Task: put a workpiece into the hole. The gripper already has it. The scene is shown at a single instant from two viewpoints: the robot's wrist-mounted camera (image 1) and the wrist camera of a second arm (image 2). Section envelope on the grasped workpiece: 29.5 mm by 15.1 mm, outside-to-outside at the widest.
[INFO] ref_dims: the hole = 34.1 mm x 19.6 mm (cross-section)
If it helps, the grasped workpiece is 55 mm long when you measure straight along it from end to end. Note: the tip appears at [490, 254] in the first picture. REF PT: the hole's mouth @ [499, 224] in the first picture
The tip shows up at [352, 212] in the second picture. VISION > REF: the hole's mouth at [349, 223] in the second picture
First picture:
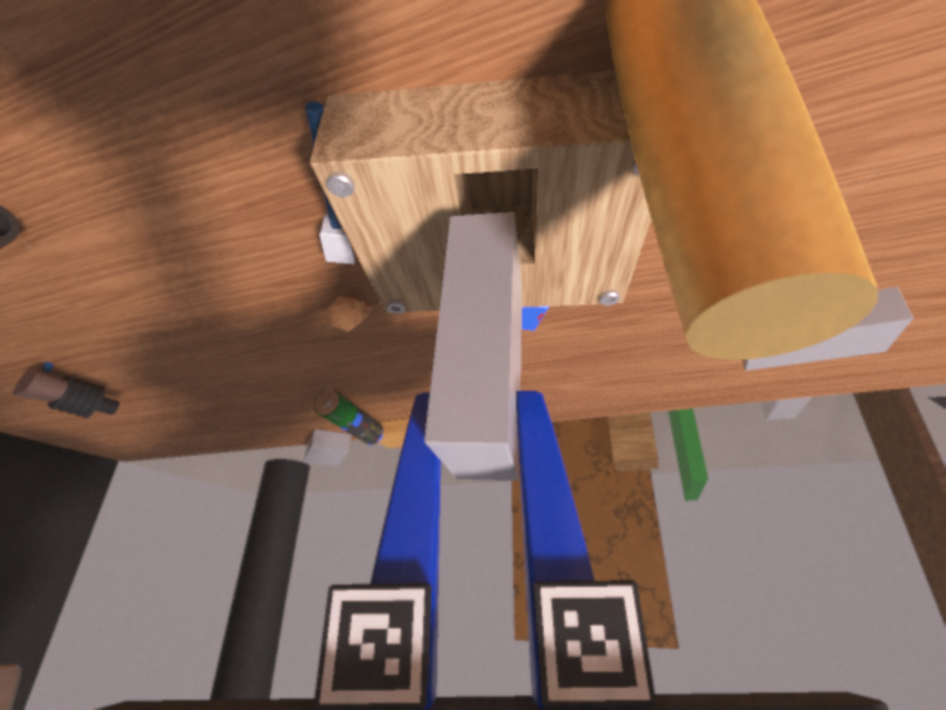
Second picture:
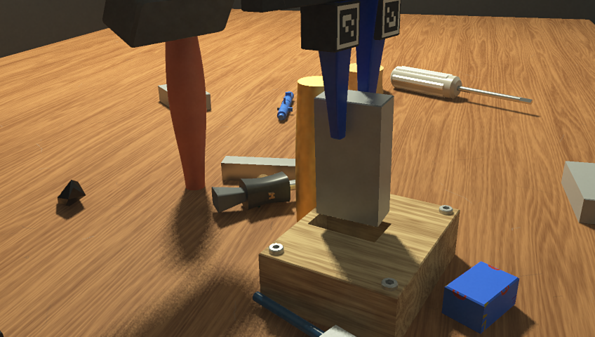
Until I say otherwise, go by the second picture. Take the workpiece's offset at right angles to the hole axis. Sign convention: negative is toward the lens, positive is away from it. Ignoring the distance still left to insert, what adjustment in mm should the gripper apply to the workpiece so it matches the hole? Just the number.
3.5
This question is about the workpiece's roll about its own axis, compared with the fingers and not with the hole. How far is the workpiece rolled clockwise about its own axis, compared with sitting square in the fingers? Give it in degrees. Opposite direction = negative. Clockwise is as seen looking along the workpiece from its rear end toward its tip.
-8
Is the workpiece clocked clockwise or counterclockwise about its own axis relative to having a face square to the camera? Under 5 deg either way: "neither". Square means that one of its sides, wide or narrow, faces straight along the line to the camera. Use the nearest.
Clockwise
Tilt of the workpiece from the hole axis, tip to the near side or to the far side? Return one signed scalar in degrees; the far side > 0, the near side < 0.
+2
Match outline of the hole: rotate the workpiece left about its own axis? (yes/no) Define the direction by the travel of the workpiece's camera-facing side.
Yes
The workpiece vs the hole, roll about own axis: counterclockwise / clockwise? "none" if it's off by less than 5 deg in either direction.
none
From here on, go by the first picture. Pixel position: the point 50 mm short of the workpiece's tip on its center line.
[479, 439]
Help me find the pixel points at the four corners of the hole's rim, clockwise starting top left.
[453, 174], [538, 168], [535, 263], [469, 266]
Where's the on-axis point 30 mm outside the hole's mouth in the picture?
[499, 320]
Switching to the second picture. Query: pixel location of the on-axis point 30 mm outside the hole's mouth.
[351, 164]
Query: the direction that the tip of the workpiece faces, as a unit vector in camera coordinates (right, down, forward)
[0.04, 0.90, 0.43]
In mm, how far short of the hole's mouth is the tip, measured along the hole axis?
7.7 mm
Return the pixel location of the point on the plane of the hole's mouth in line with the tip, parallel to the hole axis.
[352, 227]
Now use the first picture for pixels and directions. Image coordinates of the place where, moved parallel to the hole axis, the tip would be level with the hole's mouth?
[490, 232]
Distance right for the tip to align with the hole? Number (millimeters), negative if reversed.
+2.4
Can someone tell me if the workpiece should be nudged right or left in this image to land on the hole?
It should be nudged right.
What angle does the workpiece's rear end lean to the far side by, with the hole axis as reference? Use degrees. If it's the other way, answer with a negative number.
0
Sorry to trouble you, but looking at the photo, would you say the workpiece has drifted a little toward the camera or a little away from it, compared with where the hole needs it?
away
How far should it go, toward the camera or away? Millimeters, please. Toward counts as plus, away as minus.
+3.0 mm
